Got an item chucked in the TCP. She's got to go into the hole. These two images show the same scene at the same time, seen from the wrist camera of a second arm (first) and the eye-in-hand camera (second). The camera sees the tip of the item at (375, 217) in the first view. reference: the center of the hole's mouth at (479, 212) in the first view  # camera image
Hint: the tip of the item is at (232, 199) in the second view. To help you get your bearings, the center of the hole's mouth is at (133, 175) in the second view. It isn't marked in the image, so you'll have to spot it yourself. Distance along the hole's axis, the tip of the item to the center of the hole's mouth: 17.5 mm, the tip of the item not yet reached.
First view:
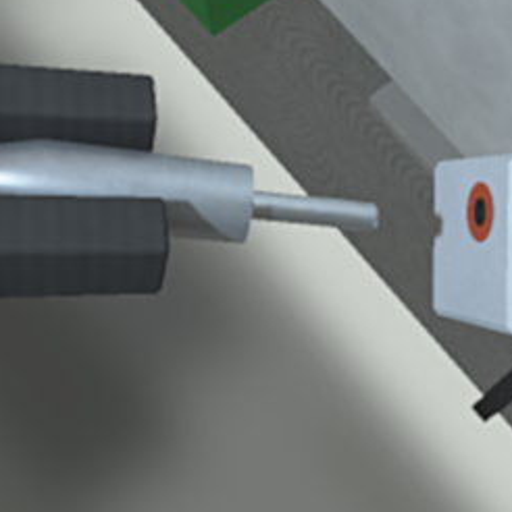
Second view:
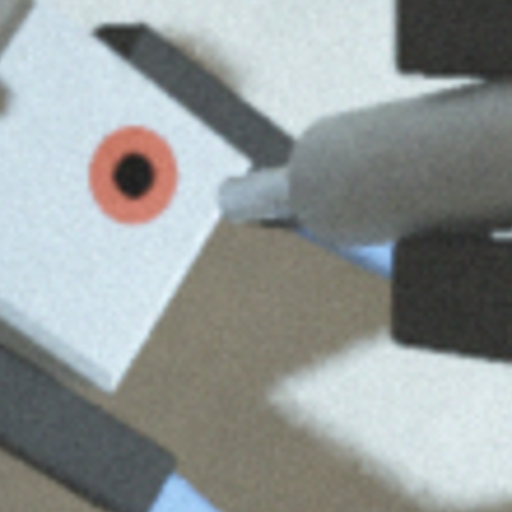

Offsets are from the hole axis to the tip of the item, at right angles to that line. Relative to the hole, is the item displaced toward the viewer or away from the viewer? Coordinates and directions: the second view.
Away from the viewer
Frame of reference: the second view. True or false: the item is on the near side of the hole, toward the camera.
False
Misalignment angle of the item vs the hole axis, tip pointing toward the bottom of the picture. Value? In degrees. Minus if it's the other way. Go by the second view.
+6
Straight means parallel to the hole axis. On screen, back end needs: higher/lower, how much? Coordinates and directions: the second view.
Lower, 6°
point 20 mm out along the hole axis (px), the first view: (354, 210)
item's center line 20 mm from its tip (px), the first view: (231, 202)
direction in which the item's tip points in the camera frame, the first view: [0.92, 0.09, 0.38]
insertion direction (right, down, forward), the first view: [0.90, -0.01, 0.43]
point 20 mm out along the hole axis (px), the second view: (237, 178)
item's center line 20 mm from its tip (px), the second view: (360, 178)
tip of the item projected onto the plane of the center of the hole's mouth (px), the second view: (142, 195)
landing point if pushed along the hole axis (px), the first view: (485, 218)
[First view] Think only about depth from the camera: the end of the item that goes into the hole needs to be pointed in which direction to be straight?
Away from the camera
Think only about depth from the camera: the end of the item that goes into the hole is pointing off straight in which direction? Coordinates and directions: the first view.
Toward the camera
